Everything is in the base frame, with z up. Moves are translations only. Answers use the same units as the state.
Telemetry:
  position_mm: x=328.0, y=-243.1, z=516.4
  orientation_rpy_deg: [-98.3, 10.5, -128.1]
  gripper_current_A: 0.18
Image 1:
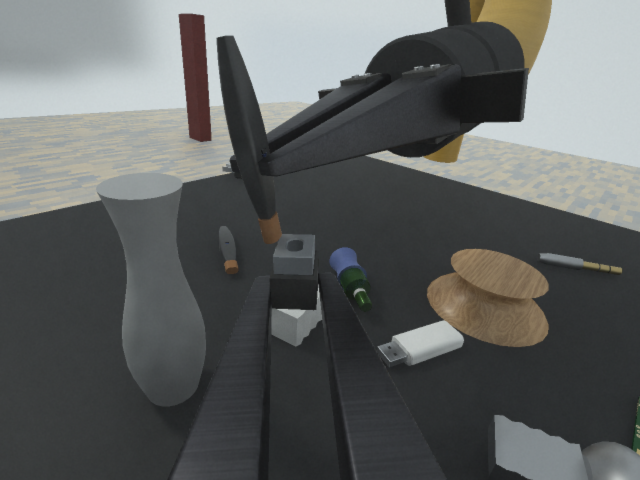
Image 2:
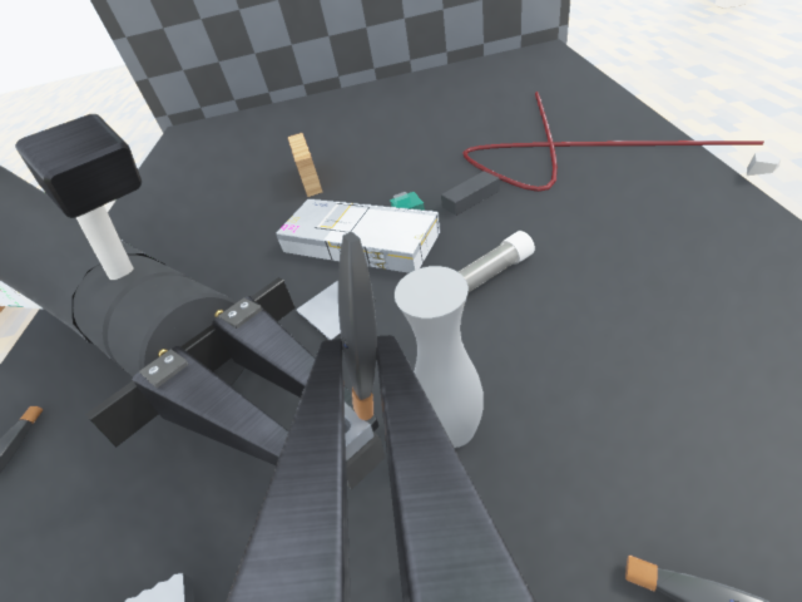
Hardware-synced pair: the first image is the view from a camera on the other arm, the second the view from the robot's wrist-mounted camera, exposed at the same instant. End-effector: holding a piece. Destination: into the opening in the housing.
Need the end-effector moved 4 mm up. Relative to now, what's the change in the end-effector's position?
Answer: x=0.0, y=0.0, z=4.0
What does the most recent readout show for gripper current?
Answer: 0.18 A
